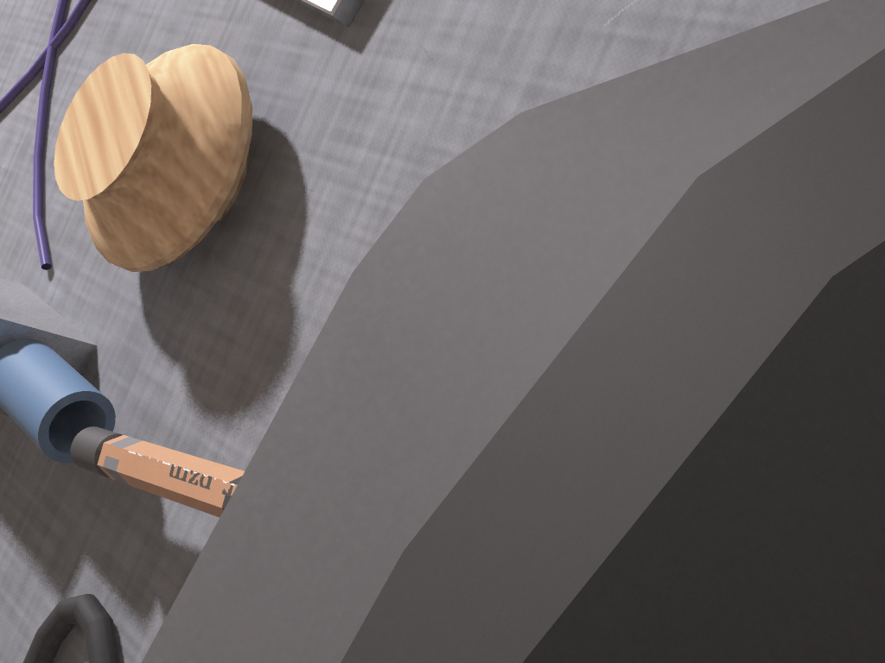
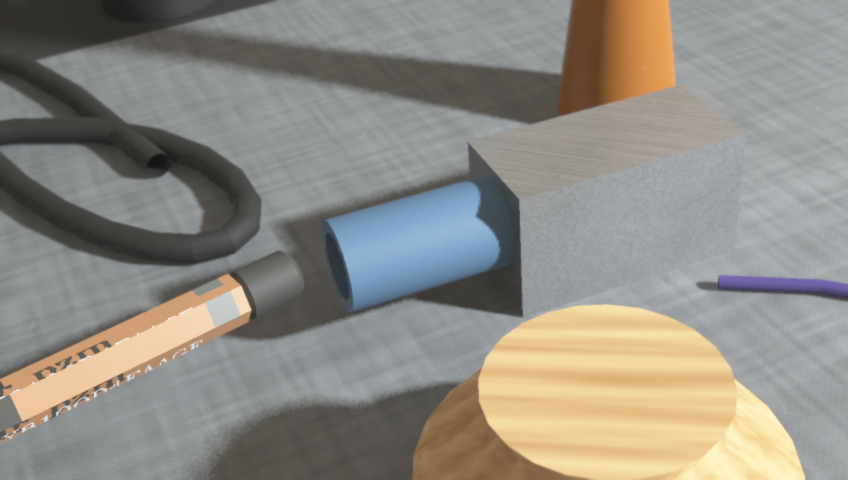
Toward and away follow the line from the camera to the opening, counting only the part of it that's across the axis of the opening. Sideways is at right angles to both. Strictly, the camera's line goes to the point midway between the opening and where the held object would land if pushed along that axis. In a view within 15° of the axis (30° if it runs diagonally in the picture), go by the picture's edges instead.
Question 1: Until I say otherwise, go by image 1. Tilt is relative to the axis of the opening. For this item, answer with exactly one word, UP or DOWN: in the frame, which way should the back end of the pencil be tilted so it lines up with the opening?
DOWN
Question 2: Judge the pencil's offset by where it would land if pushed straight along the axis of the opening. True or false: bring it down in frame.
False
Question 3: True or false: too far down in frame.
True
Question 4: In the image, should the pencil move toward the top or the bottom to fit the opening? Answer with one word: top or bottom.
top
